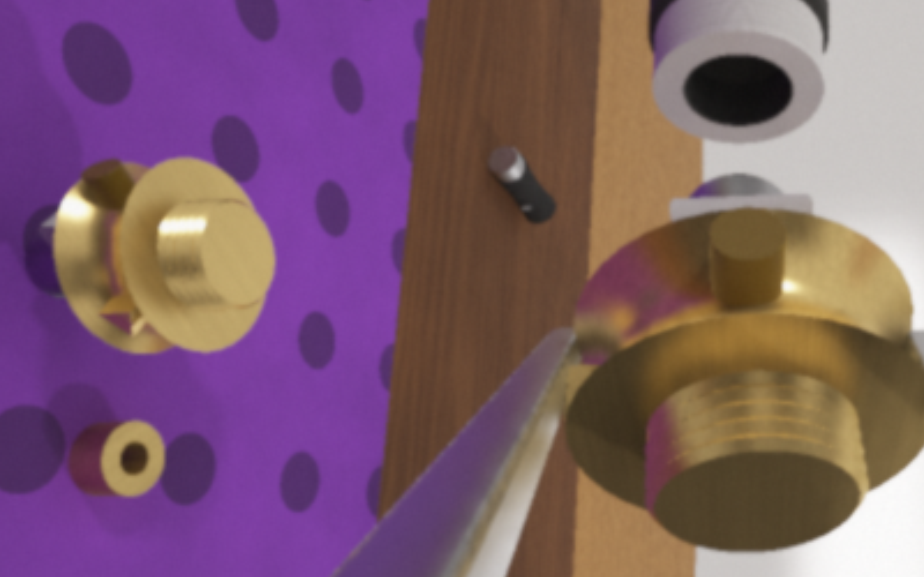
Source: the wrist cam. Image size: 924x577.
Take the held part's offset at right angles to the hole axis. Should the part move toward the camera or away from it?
away
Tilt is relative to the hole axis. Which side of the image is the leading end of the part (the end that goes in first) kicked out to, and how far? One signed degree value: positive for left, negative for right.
3.2°
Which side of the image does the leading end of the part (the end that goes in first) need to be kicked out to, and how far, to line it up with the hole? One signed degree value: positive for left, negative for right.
-3.2°
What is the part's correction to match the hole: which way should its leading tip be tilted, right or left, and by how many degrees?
Right, 3.2 degrees
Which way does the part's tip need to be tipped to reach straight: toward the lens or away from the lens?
Toward the lens, by 16.3°.
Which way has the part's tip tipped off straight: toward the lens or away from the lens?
Away from the lens, by 16.3°.
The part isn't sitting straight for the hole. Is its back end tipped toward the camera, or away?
Toward
